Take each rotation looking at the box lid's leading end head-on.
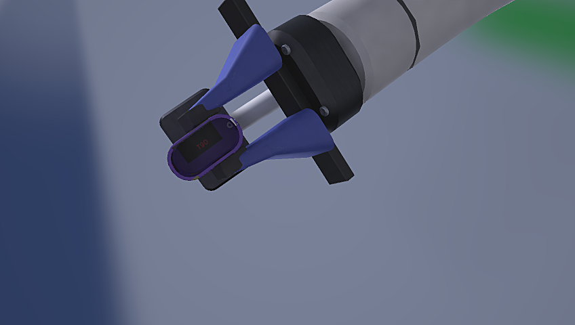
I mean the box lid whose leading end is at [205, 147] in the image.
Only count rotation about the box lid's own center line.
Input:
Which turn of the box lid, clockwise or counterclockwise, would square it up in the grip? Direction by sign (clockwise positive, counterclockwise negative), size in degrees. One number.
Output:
3
